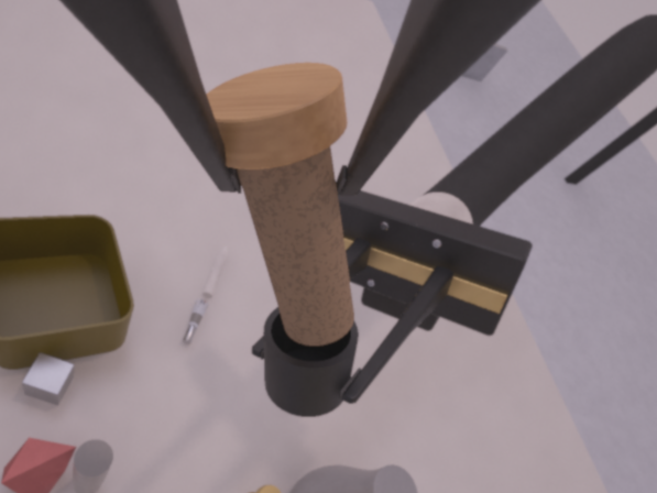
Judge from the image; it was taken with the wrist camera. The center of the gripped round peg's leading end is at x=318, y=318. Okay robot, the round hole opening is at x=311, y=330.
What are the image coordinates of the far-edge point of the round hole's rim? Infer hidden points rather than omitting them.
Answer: x=313, y=303
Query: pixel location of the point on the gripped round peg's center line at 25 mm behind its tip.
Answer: x=308, y=270
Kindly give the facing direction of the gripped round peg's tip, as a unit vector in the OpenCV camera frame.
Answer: [0.19, 0.71, 0.68]
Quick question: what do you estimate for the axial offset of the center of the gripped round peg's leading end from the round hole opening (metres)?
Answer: 0.0071
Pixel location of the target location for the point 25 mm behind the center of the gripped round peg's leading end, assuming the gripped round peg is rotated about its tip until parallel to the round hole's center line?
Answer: x=323, y=269
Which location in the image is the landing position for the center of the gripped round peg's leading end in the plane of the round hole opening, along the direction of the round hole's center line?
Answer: x=317, y=330
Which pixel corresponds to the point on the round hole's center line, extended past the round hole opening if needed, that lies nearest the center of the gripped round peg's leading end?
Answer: x=312, y=318
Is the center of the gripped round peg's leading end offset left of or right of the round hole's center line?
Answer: Right
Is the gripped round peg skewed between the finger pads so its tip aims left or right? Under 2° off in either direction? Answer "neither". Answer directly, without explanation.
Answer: Right
